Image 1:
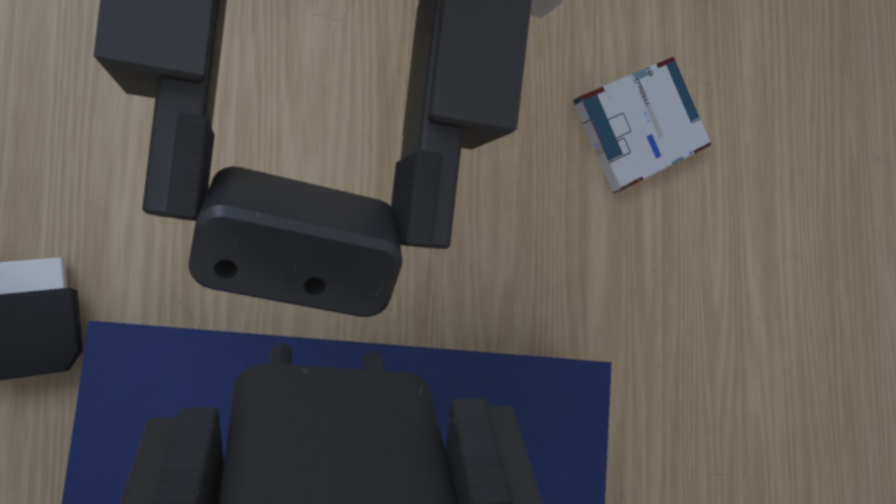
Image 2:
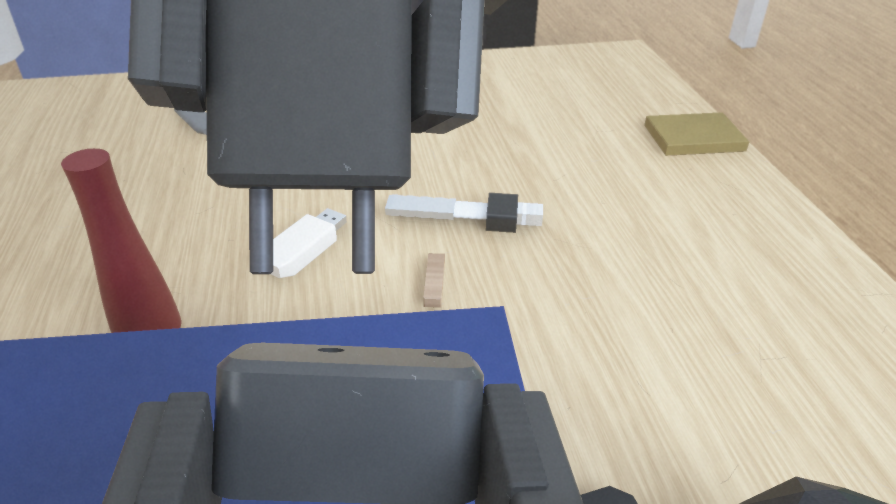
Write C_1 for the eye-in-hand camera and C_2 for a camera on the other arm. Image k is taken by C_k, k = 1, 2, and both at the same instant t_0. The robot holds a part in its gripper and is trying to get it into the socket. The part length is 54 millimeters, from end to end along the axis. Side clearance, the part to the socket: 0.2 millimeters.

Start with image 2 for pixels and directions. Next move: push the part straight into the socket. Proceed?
Not yet. Swing the part's tail end 2.8° to the right, pivoting on its leading end. Turn it 4.7° clockwise, as seen from its tail end. Move the part 1.37 cm to the right and 0.87 cm toward the viewer. Then push it straight in.
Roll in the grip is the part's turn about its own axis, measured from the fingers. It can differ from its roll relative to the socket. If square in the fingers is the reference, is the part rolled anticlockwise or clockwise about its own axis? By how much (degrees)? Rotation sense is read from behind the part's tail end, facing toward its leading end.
Clockwise, 8.8°
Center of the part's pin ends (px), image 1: [327, 354]
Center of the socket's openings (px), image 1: [270, 278]
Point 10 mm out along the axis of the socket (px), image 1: [266, 304]
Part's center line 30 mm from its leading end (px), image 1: [334, 460]
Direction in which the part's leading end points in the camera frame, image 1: [-0.19, -0.49, 0.85]
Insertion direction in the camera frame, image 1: [-0.14, -0.50, 0.86]
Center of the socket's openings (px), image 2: [384, 352]
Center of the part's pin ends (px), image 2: [313, 273]
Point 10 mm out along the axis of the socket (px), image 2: [386, 296]
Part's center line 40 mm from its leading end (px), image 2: [312, 59]
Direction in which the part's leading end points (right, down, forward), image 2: [-0.01, 1.00, 0.05]
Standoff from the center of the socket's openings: 1.31 cm
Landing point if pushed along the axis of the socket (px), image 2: [309, 342]
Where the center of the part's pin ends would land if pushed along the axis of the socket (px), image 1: [328, 318]
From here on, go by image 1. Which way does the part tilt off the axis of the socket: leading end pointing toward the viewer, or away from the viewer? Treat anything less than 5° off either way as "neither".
neither
